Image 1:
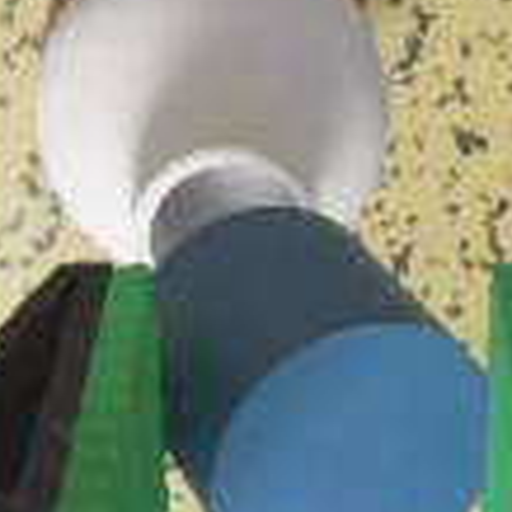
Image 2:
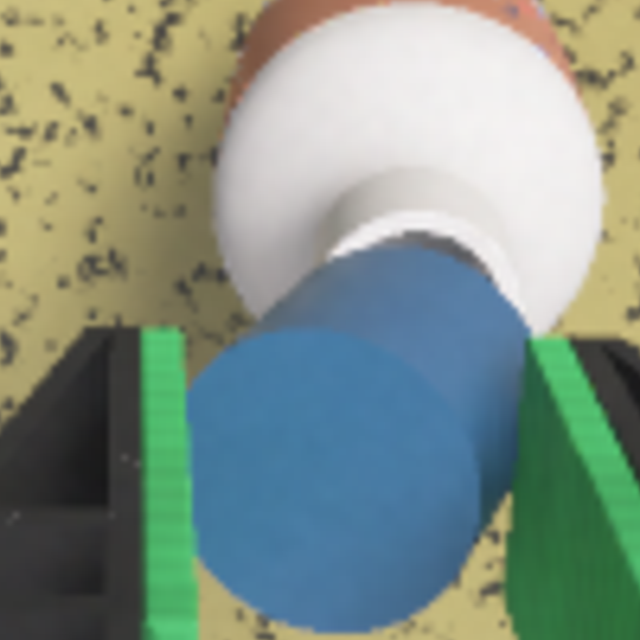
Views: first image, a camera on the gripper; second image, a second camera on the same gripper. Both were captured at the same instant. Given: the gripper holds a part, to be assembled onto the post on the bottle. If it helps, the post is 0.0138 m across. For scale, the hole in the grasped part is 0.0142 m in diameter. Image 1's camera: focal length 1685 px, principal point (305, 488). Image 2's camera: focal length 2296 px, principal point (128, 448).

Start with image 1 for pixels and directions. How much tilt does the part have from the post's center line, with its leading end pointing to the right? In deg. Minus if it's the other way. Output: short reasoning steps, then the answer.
Leading end at (256, 333)
10 mm back along its center line: (313, 406)
If it were straight, that would be at (266, 410)
The difference has a component of 47.8 px to the right
At about 16.71 px/mm, that's 47.8 / 16.71 = 2.9 mm
Its back end leans asin(2.9 / 10) = 17° that way, so its leading end points to the left
Final answer: -17
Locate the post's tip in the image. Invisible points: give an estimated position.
(227, 240)
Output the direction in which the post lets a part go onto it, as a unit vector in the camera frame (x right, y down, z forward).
[-0.08, -0.54, 0.84]
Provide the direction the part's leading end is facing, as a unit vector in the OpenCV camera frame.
[-0.37, -0.51, 0.78]
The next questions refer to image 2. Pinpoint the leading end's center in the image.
(402, 385)
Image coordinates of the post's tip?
(415, 312)
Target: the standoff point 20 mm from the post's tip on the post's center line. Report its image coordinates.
(425, 427)
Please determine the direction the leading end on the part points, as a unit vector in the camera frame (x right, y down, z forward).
[0.37, -0.34, 0.86]
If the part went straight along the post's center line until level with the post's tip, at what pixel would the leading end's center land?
(397, 307)
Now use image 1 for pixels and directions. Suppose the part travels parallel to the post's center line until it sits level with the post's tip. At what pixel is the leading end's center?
(244, 242)
